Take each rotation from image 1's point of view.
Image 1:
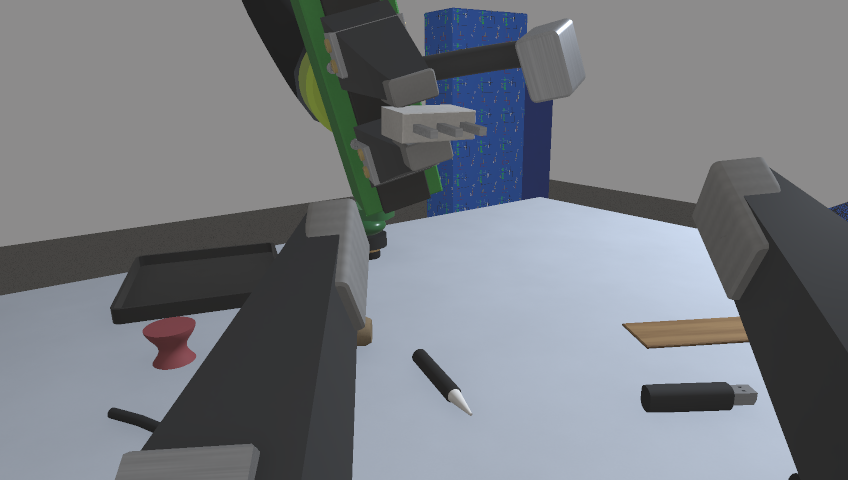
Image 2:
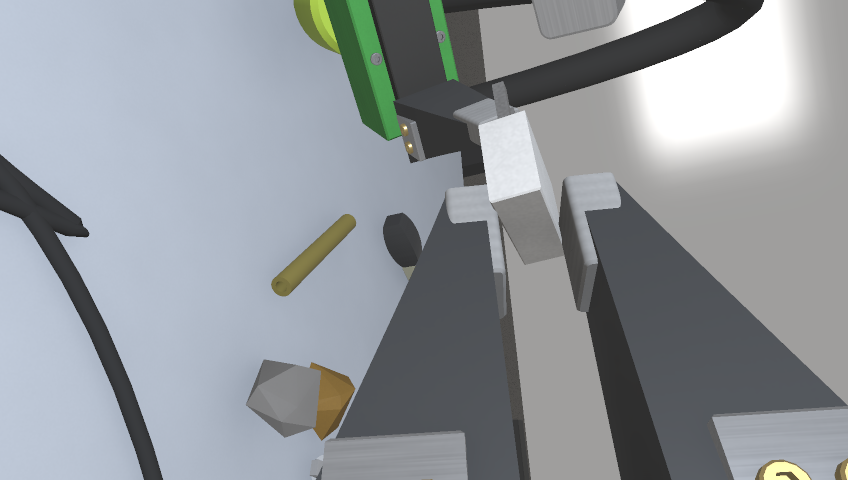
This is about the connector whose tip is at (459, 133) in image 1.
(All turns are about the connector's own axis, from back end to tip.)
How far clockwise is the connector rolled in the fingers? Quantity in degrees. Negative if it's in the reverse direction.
+16
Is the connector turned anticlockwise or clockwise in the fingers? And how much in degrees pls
clockwise, 16°
